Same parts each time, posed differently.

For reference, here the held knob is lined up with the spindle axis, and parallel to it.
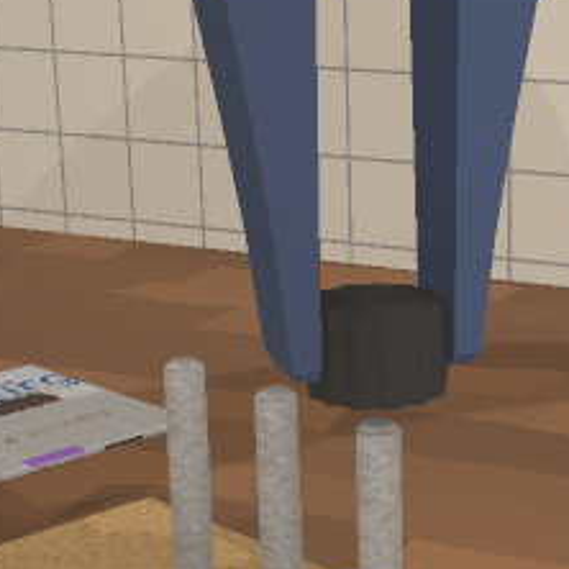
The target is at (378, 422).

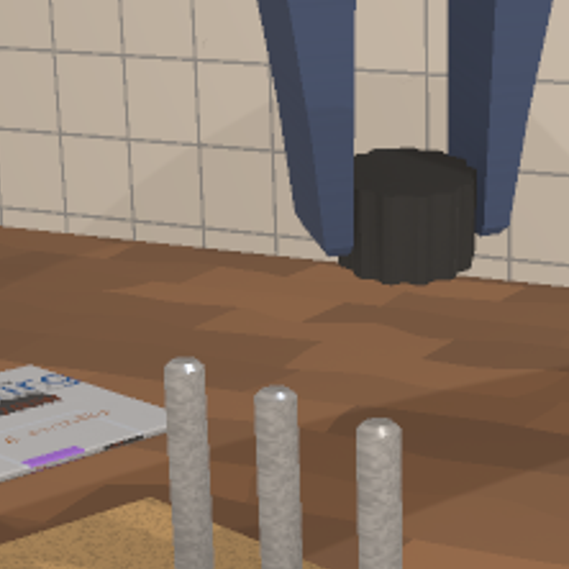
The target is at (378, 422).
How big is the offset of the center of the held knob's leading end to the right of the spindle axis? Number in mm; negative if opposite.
4.5

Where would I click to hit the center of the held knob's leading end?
(406, 257)

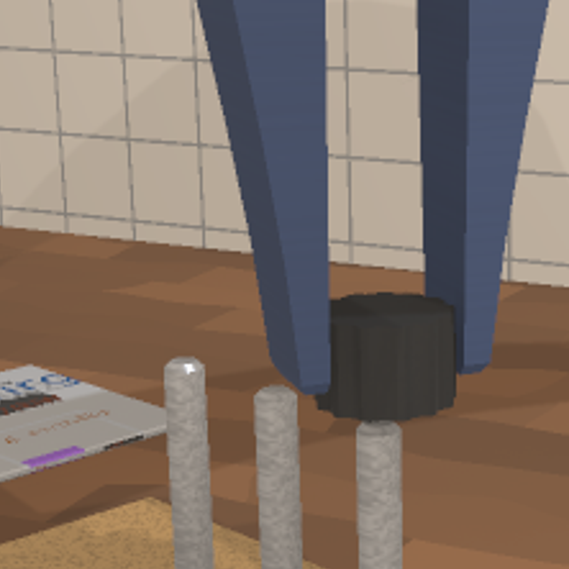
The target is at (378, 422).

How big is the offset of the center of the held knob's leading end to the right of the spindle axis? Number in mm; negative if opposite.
1.1

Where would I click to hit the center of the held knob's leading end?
(385, 400)

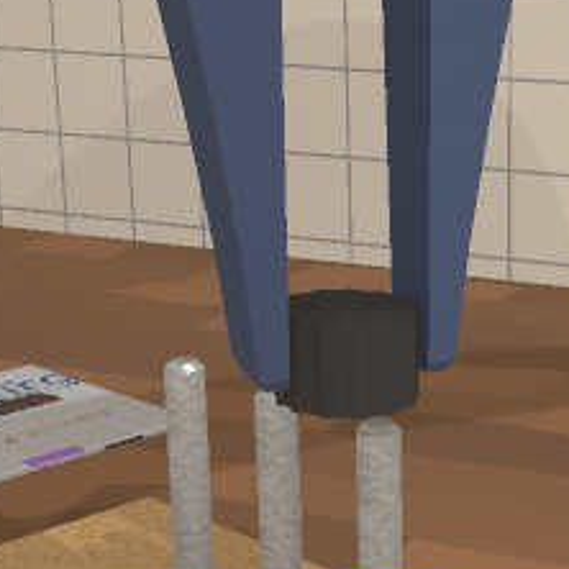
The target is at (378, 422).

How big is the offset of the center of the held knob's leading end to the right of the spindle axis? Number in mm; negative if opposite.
-4.4

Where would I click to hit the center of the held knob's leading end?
(346, 397)

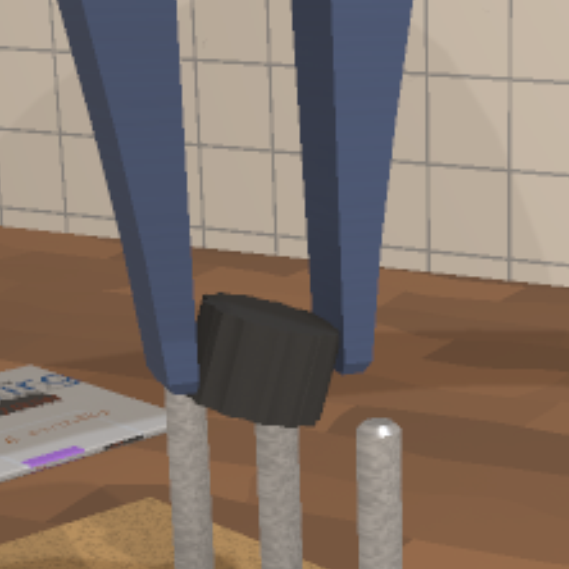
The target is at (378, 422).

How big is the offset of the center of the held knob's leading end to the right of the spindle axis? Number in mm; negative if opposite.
-18.1

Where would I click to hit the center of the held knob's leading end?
(250, 404)

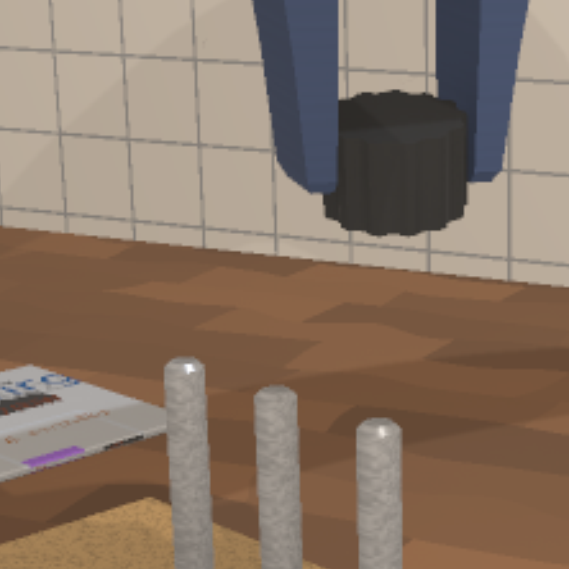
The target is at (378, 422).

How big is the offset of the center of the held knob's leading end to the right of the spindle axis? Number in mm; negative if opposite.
3.0

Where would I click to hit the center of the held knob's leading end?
(395, 206)

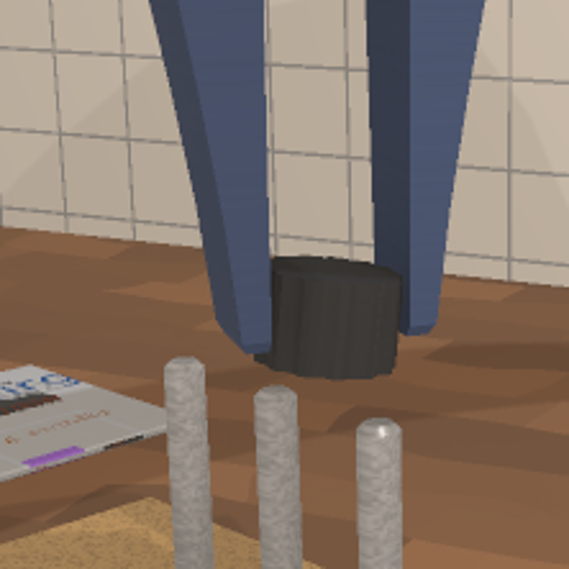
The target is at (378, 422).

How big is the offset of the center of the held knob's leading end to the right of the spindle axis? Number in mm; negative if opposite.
-7.5

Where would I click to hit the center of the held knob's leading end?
(324, 361)

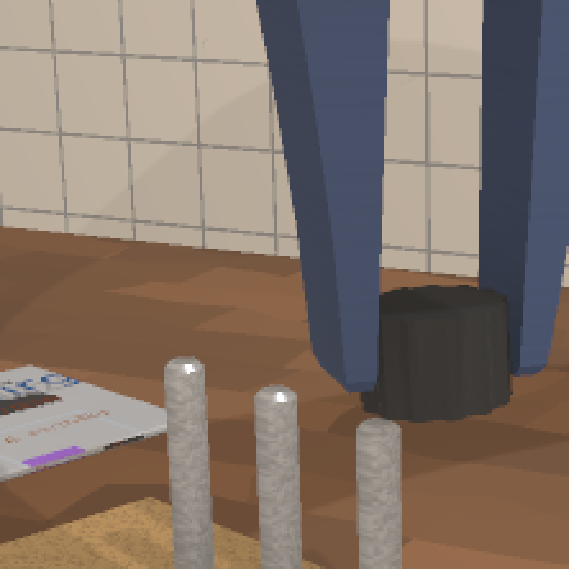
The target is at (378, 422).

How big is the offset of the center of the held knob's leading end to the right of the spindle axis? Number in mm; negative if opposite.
8.2

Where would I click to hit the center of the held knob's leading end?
(436, 399)
